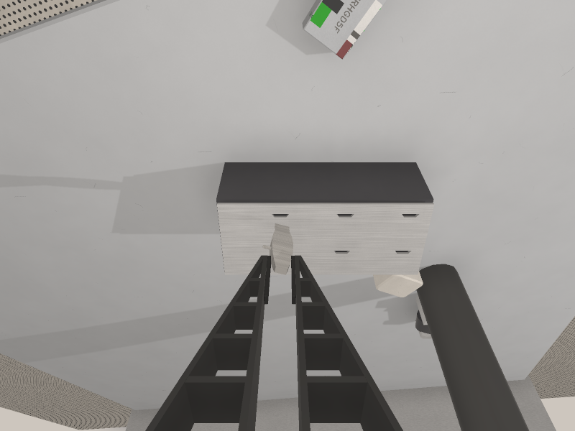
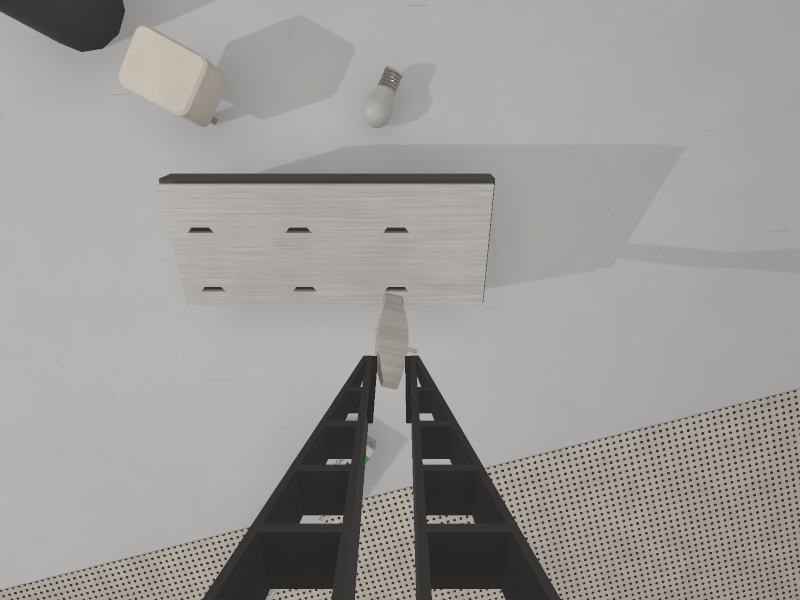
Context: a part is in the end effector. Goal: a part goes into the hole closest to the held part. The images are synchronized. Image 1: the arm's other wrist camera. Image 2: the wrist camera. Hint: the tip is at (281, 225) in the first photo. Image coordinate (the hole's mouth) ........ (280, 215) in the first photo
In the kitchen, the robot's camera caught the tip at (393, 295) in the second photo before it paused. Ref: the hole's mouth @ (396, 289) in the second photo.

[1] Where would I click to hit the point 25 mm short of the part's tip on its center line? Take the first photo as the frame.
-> (281, 240)
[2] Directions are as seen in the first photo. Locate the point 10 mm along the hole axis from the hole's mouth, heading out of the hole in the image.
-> (280, 222)
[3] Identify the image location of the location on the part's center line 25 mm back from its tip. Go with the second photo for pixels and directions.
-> (392, 324)
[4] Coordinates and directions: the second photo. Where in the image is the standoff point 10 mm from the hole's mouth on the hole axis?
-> (396, 297)
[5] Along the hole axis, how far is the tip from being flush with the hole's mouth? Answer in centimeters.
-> 1.2 cm
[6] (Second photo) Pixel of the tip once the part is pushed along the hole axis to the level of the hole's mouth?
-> (393, 285)
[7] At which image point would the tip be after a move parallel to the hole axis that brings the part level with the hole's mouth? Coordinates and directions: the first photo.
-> (282, 218)
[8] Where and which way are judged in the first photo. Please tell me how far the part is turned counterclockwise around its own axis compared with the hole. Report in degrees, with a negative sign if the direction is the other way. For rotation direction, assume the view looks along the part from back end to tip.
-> -15
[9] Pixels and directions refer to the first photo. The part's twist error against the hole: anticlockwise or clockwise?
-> The twist error is clockwise.
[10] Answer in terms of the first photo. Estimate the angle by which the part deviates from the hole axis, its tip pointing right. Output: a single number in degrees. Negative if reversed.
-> 0
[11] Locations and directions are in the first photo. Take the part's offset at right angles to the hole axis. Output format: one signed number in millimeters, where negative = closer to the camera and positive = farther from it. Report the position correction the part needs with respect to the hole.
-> -2
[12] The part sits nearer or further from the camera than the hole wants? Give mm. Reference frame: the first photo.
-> Further, 2 mm.
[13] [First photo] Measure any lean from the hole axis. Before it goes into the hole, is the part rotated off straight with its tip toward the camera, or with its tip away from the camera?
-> It's rotated with its tip away from the camera.
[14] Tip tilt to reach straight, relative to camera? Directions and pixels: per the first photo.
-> 7° toward the camera.
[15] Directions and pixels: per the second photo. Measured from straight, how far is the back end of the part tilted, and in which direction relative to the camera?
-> 7°, away from the camera
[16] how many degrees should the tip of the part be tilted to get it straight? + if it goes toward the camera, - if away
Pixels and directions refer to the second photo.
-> -7°
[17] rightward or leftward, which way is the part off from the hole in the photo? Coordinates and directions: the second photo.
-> leftward
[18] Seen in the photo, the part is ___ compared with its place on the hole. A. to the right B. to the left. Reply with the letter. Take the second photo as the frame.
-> B
